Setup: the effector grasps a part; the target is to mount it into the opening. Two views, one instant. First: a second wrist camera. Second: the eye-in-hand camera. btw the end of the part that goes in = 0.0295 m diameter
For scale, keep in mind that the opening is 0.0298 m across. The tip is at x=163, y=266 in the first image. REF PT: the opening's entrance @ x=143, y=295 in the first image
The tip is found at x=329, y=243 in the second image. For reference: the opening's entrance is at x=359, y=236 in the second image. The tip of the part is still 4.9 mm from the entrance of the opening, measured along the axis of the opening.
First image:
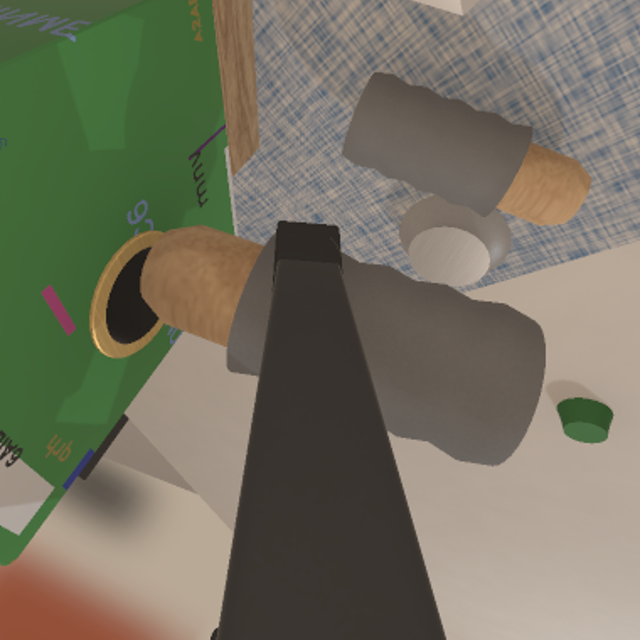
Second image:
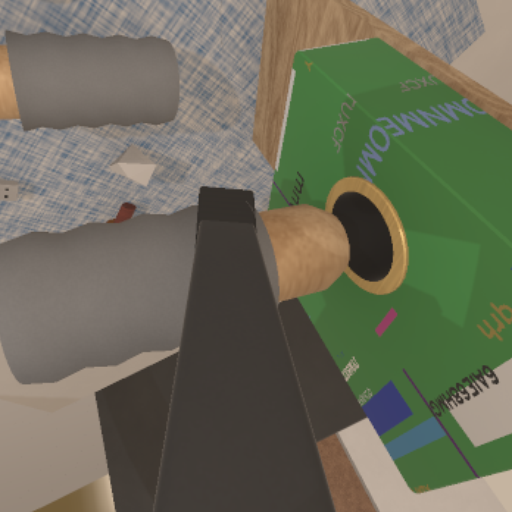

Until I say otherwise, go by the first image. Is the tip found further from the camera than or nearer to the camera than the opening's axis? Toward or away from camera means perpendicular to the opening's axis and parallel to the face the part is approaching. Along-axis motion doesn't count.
Nearer
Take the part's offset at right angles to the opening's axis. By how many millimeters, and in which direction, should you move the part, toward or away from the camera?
3.7 mm away from the camera
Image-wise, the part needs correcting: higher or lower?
Lower
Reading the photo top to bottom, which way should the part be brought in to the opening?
Toward the bottom
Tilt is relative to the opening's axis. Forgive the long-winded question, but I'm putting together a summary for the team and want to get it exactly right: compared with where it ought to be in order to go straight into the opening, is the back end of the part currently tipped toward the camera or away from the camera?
Away
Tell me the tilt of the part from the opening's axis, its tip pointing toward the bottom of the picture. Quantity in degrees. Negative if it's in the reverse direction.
-0.7
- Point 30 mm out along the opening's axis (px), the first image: x=234, y=328
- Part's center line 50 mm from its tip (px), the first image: x=329, y=326
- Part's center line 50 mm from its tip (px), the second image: x=187, y=274
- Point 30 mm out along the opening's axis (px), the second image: x=274, y=264
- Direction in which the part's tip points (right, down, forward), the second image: [0.94, -0.18, 0.29]
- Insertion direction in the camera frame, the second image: [0.93, -0.27, 0.25]
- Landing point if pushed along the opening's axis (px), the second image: x=341, y=239
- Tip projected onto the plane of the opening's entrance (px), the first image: x=149, y=261
